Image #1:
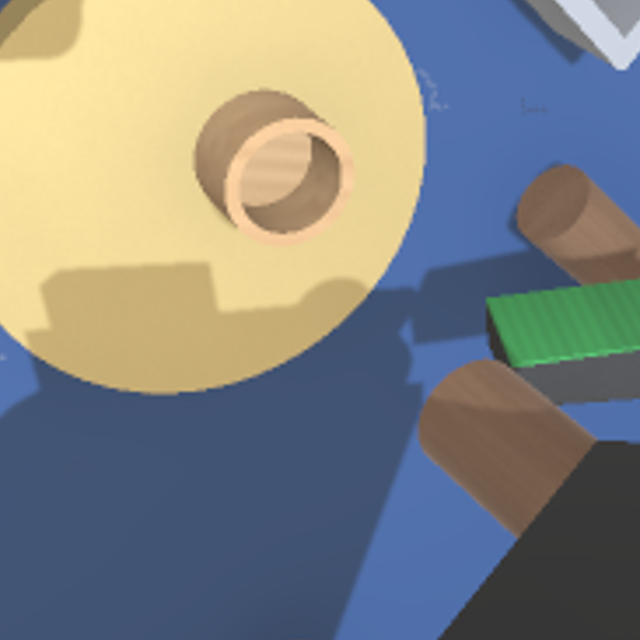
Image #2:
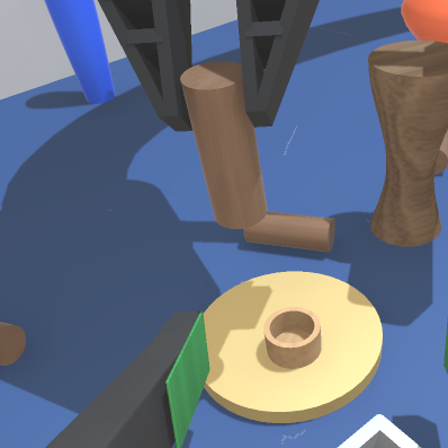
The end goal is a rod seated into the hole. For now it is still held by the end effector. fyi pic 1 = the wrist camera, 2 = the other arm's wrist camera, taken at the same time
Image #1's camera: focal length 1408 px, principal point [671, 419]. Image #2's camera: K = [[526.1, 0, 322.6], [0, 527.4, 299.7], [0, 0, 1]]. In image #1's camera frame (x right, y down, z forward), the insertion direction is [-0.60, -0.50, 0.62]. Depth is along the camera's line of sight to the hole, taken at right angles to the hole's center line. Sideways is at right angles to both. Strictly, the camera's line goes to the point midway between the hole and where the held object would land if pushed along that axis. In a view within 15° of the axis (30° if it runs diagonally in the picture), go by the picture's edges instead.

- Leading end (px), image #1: [468, 412]
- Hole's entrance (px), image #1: [291, 183]
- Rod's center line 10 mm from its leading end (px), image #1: [518, 455]
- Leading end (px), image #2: [240, 212]
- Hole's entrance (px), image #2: [292, 326]
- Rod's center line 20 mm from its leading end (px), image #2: [227, 144]
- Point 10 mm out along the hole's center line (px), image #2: [289, 304]
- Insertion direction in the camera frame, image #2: [0.04, 0.73, 0.68]
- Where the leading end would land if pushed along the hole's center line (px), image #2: [260, 328]
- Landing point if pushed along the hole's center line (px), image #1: [302, 250]
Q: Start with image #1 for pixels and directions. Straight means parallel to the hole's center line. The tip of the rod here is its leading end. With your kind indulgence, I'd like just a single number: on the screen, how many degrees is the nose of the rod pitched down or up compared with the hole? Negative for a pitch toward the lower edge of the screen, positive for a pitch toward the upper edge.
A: -2°
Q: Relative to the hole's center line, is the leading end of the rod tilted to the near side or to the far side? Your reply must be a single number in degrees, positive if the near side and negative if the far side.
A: 3
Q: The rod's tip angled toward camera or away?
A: toward
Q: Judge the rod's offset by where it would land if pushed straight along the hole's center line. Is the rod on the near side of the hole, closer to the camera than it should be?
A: No
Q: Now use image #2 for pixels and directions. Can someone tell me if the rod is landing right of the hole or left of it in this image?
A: It's landing left of it.
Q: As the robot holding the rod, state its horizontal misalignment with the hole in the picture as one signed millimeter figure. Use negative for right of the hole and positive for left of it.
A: +10 mm
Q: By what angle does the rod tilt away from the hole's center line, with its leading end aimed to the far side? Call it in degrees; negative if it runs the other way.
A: 3
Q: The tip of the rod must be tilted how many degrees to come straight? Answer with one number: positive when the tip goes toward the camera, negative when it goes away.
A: +3°
